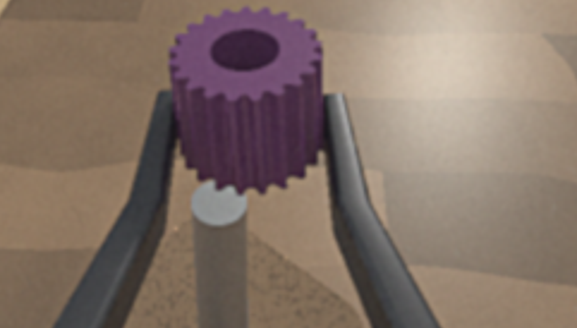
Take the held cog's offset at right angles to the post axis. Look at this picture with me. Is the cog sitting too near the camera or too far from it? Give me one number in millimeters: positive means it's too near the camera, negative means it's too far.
+8.3 mm

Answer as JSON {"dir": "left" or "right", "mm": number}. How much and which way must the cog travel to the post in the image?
{"dir": "left", "mm": 7.4}

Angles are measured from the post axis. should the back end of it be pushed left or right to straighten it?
right
